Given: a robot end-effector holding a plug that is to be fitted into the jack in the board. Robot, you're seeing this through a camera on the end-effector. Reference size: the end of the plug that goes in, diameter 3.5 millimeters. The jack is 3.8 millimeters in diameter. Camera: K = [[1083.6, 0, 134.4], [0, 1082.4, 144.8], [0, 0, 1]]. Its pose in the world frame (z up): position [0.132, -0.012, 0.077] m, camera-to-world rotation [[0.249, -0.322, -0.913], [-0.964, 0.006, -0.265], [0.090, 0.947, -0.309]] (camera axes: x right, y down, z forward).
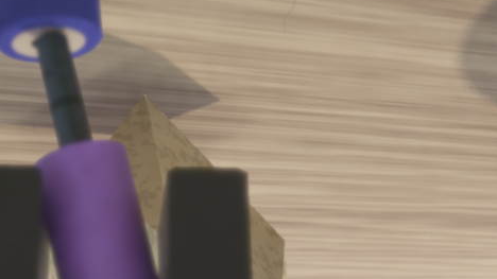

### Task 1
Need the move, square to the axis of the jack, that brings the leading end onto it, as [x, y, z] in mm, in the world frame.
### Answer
[-2.4, -0.3, 0.0]

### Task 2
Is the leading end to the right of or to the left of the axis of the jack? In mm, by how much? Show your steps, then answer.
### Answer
Leading end at (50, 36), jack at (48, 42)
Gap along the axis ≈ 0.3 mm
Pushed straight in, it lands at (50, 33)
Its miss has a component of 2.0 px right
Scale that way ≈ 9.5 px/mm
Offset = 2.0 / 9.5 = 0.2 mm
=> right, 0.2 mm

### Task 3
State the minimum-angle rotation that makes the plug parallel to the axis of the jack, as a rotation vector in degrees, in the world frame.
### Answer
[-8, -4, 0]

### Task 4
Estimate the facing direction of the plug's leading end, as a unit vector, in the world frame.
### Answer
[-0.06, 0.14, -0.99]

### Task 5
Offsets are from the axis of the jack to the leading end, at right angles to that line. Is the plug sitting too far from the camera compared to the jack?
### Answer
No

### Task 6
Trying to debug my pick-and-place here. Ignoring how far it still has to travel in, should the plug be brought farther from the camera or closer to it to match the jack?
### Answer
Farther

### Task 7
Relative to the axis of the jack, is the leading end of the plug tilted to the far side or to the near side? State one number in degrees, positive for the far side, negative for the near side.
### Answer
2

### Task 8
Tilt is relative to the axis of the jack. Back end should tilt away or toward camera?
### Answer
away

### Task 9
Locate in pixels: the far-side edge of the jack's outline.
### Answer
(49, 49)

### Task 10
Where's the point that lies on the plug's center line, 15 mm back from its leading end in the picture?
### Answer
(81, 168)

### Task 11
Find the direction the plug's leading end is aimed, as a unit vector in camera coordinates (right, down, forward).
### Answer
[-0.24, -0.91, 0.33]
